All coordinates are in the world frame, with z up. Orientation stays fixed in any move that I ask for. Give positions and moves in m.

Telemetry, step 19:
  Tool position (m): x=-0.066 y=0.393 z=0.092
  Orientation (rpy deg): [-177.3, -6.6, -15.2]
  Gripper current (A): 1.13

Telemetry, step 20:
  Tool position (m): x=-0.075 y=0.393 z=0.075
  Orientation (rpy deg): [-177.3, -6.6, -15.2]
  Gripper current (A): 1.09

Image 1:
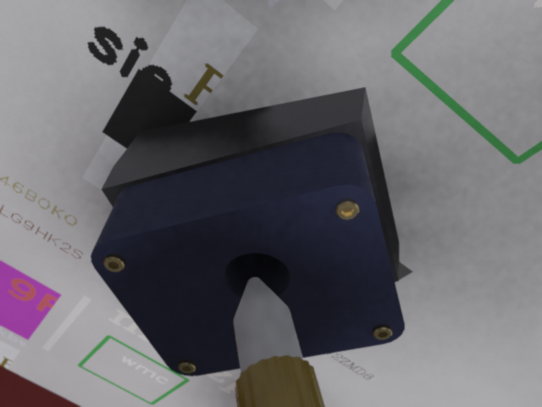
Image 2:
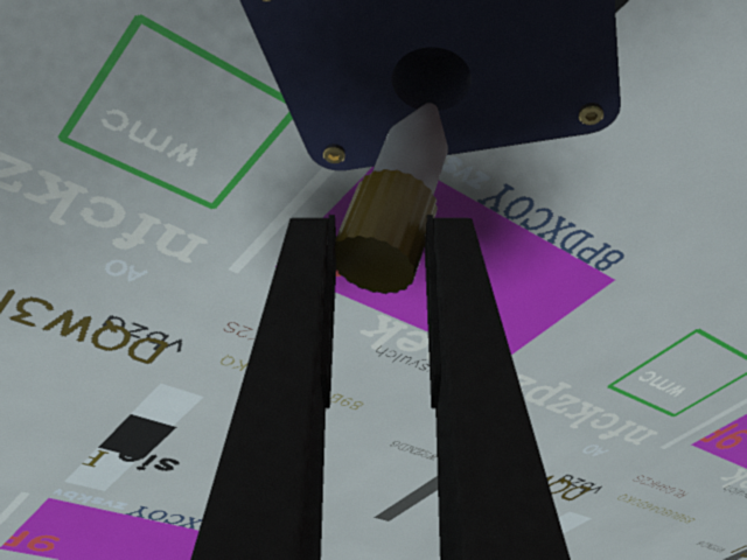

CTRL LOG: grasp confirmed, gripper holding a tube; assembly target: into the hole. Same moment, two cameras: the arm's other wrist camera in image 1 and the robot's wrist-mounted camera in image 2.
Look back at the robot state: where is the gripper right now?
x=-0.075 y=0.393 z=0.075
